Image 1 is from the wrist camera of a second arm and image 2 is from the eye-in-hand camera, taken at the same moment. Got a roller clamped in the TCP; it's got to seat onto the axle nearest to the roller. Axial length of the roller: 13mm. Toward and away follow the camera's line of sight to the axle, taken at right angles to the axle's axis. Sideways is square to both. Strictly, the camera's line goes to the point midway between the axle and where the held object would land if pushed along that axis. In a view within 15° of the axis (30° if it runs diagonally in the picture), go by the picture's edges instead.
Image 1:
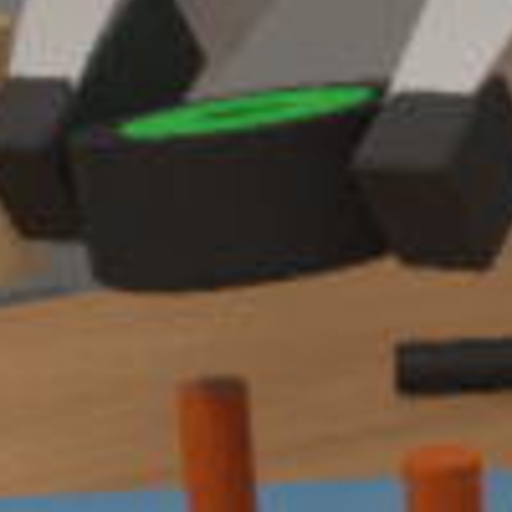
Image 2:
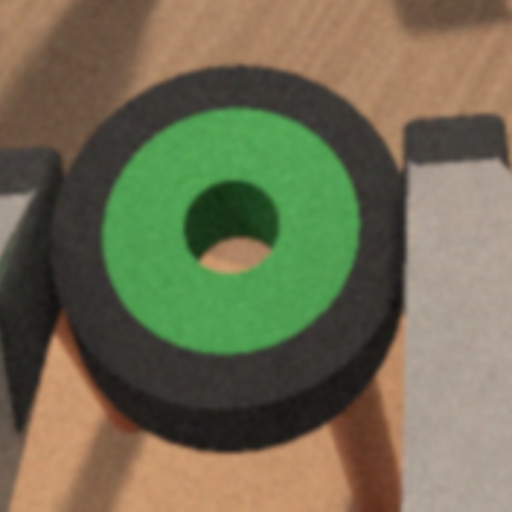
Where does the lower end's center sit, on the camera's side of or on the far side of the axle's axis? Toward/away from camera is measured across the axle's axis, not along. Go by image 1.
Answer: camera's side
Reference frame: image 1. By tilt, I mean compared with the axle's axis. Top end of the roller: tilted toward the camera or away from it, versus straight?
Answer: Away
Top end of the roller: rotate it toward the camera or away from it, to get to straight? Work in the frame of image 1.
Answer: Toward
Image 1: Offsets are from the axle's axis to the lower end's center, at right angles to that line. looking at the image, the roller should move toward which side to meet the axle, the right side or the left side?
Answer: the left side
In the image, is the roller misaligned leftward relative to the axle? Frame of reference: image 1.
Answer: No
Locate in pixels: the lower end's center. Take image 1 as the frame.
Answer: (268, 256)
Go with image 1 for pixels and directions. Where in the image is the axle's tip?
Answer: (211, 385)
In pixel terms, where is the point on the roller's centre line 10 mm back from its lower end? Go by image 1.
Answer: (250, 144)
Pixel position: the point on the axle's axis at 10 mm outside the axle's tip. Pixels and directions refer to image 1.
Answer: (202, 277)
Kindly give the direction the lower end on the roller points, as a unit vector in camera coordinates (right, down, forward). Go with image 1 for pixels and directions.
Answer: [0.14, 0.97, 0.20]
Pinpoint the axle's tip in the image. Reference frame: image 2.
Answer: (330, 324)
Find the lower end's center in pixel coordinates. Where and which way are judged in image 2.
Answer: (238, 282)
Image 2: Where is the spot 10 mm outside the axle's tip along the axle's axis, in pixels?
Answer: (319, 285)
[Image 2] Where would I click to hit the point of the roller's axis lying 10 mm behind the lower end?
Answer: (233, 239)
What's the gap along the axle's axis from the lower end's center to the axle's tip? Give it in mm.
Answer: 12.4 mm
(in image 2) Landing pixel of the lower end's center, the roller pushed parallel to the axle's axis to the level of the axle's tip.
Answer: (256, 330)
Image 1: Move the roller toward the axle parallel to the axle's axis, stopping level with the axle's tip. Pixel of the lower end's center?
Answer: (278, 391)
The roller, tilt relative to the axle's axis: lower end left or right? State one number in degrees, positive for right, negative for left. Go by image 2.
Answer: -5
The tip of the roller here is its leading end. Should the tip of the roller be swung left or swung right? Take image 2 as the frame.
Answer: It should be swung right.
